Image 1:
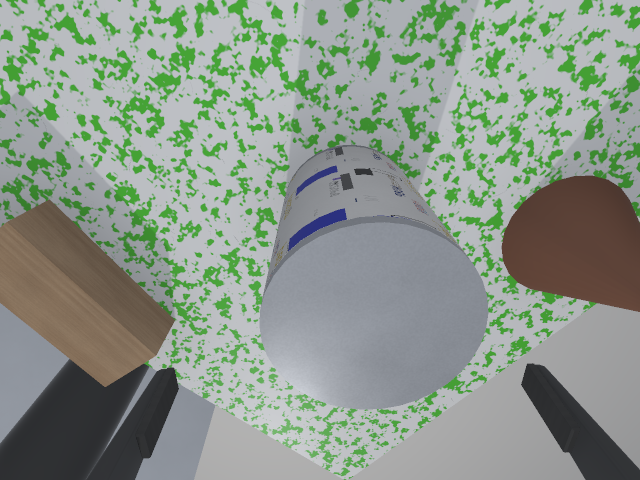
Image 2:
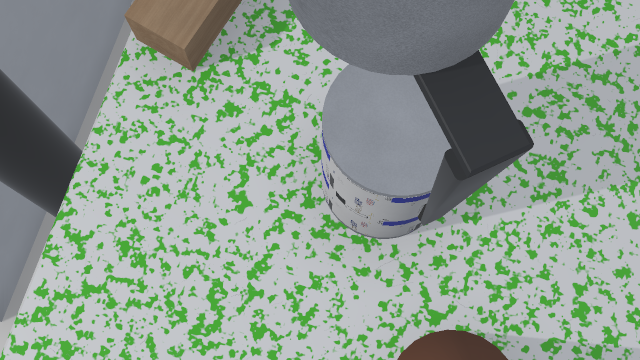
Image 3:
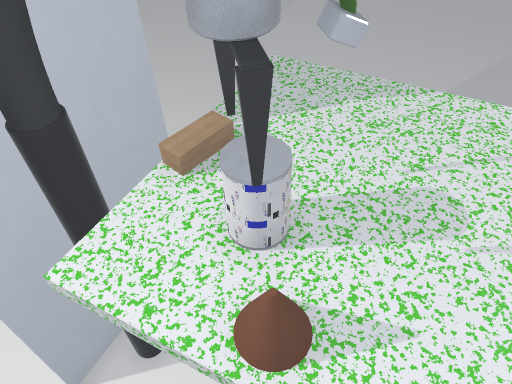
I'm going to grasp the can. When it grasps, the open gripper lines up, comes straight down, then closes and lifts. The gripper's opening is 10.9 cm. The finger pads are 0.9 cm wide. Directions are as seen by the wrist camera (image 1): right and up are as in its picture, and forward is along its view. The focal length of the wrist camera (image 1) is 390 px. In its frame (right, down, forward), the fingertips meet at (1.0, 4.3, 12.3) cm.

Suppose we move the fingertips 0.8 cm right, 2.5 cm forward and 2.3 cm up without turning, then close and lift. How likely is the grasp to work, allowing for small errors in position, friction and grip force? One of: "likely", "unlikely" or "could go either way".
likely
